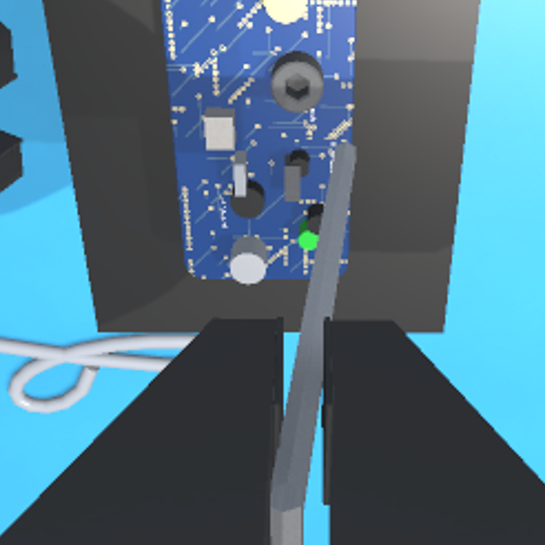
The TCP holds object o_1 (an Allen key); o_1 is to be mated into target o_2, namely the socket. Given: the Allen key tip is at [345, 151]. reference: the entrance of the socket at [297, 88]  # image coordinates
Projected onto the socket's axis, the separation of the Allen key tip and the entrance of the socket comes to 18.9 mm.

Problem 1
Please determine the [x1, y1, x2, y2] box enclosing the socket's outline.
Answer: [285, 76, 308, 100]
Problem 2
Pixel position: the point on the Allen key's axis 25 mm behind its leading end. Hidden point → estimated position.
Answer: [332, 228]
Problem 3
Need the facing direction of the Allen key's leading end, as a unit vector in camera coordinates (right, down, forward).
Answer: [0.07, -0.61, 0.79]
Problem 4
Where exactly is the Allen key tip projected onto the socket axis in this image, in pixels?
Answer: [295, 132]
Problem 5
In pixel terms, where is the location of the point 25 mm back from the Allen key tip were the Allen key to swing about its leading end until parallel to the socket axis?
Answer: [351, 228]
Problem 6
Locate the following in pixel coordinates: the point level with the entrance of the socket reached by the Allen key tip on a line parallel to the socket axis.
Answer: [342, 106]
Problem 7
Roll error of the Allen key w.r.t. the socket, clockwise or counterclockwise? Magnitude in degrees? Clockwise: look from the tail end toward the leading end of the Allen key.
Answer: 1° clockwise
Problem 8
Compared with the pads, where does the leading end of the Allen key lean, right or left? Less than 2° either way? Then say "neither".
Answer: right
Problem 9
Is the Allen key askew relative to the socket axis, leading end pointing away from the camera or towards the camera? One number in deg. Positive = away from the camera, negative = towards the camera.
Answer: 0
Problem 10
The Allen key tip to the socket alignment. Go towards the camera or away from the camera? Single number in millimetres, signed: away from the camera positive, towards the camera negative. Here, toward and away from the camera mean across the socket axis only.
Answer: -3
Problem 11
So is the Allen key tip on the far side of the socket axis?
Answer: yes
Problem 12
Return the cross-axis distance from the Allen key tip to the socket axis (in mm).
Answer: 9
